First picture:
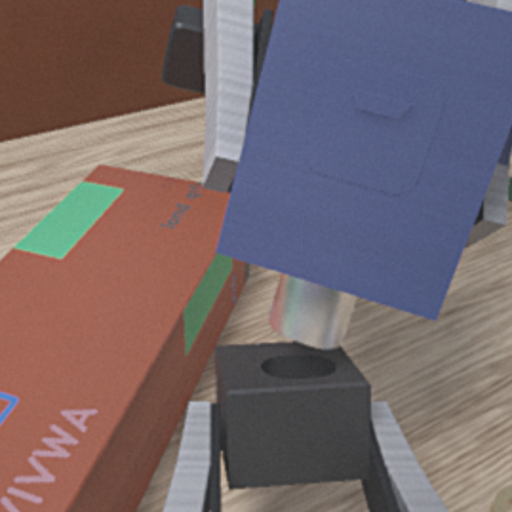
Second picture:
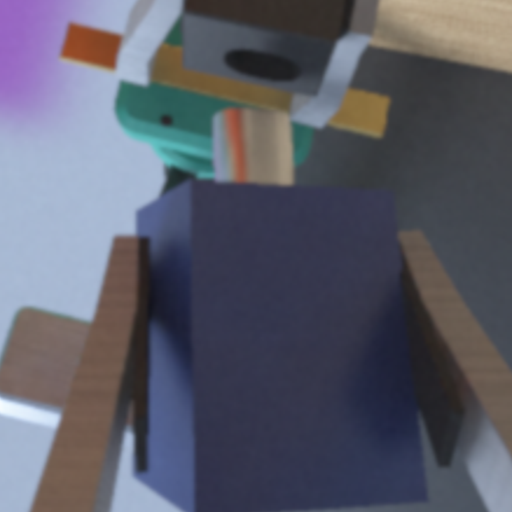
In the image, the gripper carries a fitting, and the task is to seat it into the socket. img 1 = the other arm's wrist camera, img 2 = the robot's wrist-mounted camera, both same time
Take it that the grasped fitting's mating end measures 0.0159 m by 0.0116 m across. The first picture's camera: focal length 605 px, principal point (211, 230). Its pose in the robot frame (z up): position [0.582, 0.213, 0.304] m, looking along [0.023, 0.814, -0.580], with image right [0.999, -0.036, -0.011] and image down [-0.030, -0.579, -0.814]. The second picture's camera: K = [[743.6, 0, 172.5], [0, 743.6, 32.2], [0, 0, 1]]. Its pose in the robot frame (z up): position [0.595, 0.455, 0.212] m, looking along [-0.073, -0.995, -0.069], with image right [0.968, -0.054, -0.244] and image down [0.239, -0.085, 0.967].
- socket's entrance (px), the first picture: (298, 366)
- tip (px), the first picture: (304, 332)
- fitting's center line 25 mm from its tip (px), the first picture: (339, 219)
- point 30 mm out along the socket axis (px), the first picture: (299, 231)
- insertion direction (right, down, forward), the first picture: [0.02, 0.98, 0.20]
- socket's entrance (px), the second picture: (261, 65)
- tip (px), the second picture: (251, 116)
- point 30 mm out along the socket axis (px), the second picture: (231, 206)
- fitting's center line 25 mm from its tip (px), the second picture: (257, 242)
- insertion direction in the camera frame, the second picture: [0.24, -0.85, 0.47]
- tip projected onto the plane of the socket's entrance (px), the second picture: (260, 75)
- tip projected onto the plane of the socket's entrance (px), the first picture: (303, 374)

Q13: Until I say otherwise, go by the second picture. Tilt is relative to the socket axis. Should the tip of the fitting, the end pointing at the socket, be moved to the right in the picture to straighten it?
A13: Yes

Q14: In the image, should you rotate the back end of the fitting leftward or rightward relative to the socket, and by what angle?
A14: Leftward, 14°

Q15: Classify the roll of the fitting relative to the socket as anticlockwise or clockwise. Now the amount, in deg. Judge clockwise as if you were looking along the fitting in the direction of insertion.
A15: 19° clockwise

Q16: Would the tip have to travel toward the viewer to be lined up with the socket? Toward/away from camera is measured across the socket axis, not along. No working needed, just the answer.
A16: yes

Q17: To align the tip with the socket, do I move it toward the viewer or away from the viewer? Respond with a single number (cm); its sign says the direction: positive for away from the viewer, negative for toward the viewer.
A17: -0.43

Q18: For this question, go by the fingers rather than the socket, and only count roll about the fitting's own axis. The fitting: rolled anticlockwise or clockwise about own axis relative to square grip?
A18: clockwise

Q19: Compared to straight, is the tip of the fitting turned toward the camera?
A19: Yes

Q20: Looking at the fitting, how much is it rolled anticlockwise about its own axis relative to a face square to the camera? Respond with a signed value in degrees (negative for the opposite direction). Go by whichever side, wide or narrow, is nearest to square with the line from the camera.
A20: -23

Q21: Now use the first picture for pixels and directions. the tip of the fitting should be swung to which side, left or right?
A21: right

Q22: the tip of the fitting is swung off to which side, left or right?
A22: left
